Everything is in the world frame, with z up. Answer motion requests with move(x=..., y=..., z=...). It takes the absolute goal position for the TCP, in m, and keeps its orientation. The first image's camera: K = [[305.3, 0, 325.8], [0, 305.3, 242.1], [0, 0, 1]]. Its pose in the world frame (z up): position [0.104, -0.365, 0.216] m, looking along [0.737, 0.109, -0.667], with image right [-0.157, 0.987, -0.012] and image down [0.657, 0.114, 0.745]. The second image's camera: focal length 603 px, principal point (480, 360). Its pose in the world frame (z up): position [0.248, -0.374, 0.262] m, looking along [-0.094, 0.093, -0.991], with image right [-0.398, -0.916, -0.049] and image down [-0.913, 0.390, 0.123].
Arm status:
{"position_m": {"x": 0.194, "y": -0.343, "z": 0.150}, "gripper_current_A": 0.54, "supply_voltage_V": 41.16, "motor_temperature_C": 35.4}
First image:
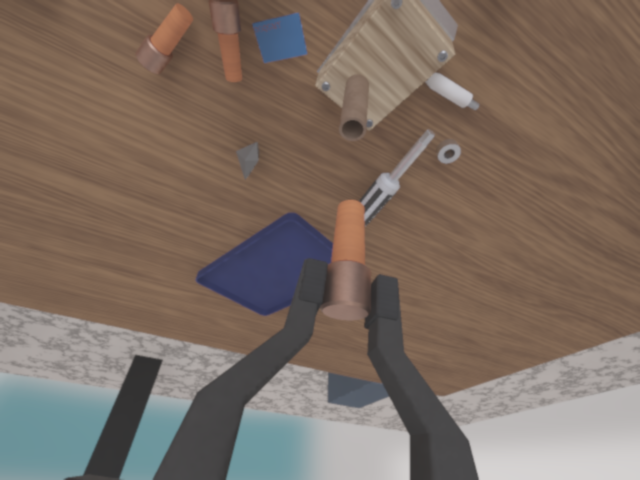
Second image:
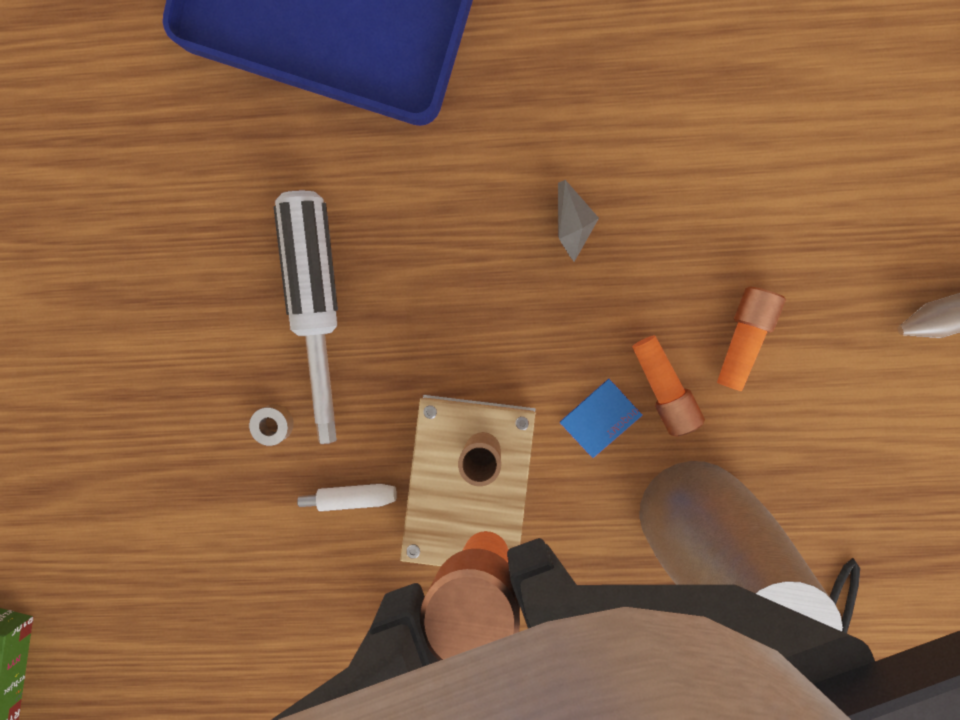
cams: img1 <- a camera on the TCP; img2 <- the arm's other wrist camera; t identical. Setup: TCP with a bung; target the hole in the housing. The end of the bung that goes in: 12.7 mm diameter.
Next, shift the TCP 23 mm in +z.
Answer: move(x=0.194, y=-0.343, z=0.173)

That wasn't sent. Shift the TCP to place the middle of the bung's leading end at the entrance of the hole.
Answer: move(x=0.197, y=-0.338, z=0.076)
